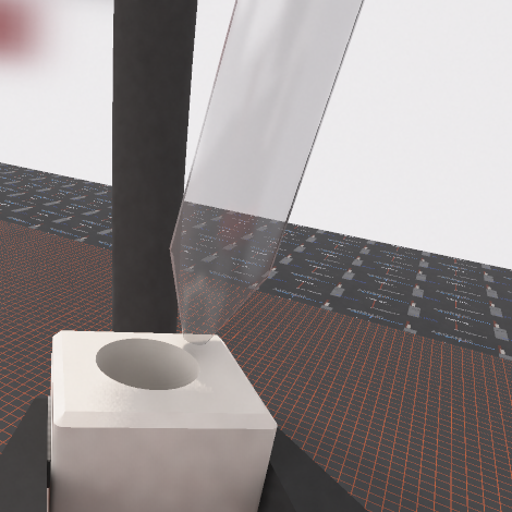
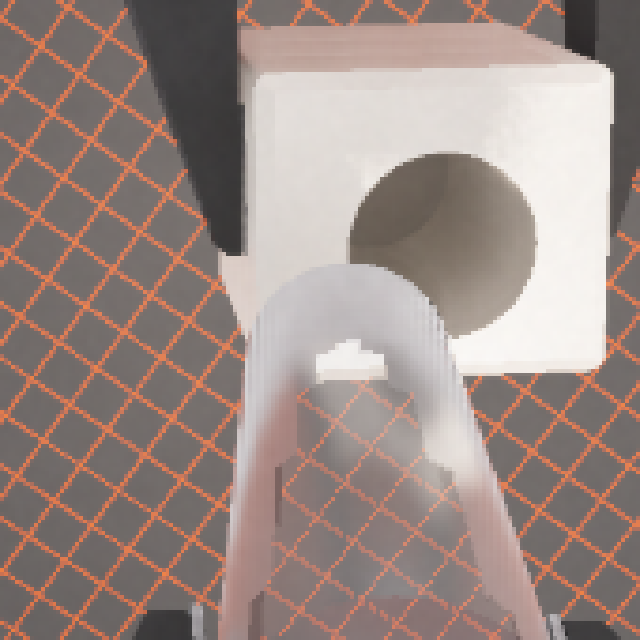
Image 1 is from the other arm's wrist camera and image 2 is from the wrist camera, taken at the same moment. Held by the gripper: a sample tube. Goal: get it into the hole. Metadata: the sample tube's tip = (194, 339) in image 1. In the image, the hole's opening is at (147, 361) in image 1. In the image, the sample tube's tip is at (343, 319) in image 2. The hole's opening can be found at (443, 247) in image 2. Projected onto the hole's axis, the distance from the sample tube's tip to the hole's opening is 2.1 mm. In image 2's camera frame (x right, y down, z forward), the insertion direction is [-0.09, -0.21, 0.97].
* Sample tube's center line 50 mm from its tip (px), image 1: (255, 140)
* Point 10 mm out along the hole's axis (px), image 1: (152, 324)
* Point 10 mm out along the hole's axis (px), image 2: (460, 264)
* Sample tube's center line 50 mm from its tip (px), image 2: (356, 435)
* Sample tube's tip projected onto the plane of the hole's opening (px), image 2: (340, 315)
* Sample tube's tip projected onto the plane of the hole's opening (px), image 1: (193, 346)
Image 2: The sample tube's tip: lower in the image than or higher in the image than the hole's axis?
Lower
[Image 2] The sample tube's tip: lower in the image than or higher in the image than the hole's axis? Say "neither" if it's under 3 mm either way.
Lower
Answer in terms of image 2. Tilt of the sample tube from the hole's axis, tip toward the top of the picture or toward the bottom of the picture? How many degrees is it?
Down, 1.3°
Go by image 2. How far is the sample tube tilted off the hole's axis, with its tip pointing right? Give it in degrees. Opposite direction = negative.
7.4
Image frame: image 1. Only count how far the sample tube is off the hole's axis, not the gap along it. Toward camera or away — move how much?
11.9 mm toward the camera.
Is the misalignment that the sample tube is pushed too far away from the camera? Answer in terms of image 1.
Yes
